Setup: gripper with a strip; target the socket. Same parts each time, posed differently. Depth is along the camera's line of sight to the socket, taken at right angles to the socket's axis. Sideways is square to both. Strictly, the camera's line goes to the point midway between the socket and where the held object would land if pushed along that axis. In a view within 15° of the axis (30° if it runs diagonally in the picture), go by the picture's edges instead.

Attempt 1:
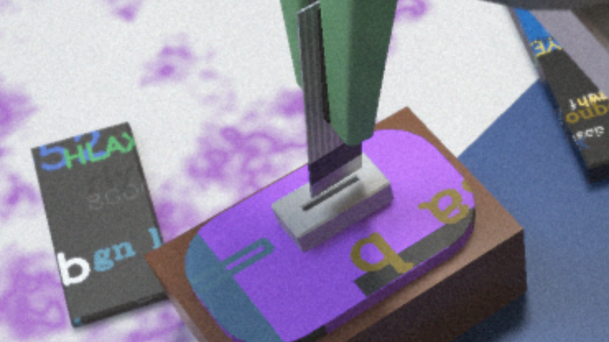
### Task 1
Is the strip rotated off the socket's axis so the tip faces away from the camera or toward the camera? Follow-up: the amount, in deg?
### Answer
Away, 5°
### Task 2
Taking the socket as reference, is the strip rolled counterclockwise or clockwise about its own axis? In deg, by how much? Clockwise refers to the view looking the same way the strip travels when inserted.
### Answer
Counterclockwise, 6°
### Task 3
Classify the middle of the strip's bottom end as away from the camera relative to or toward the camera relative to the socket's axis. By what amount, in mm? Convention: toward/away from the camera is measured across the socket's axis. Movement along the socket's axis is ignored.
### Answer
Toward, 0.8 mm

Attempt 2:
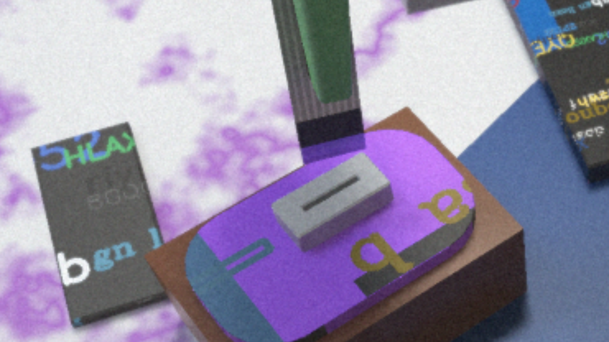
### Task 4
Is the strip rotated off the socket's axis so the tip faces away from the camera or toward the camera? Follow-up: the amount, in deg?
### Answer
Toward, 1°
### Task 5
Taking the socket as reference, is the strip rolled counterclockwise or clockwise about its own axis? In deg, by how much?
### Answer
Clockwise, 15°
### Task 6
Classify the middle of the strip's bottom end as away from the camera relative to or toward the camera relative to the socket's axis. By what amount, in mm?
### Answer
Toward, 1.0 mm

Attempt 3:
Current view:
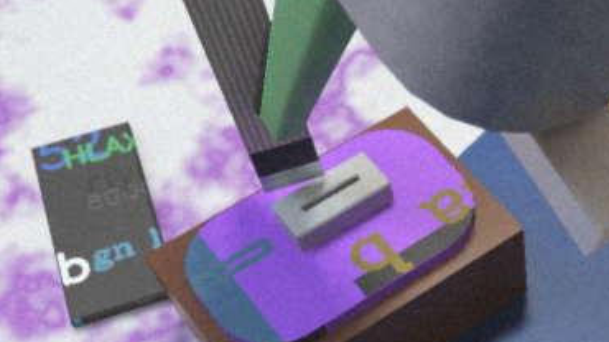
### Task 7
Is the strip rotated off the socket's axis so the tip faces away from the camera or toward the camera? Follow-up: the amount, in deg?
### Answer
Toward, 4°
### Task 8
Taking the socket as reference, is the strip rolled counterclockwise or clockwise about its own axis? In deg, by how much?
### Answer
Clockwise, 18°
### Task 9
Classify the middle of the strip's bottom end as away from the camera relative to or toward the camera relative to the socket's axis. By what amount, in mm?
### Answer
Away, 3.4 mm
